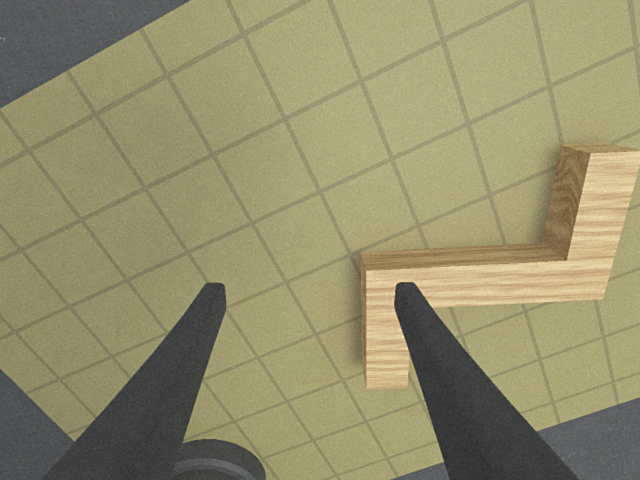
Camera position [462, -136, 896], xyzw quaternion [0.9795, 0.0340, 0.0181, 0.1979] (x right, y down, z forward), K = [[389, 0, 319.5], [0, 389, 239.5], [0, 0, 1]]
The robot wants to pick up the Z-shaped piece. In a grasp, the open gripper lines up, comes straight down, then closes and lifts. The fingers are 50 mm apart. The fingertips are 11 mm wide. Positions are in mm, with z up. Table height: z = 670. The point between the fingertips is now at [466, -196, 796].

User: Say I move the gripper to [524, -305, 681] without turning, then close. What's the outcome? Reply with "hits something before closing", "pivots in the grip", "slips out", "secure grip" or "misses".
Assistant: secure grip

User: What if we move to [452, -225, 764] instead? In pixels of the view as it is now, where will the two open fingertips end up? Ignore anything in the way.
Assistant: [206, 316] and [332, 315]

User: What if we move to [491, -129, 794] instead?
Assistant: [328, 51] and [538, 54]

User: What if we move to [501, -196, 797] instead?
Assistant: [344, 304] and [511, 304]
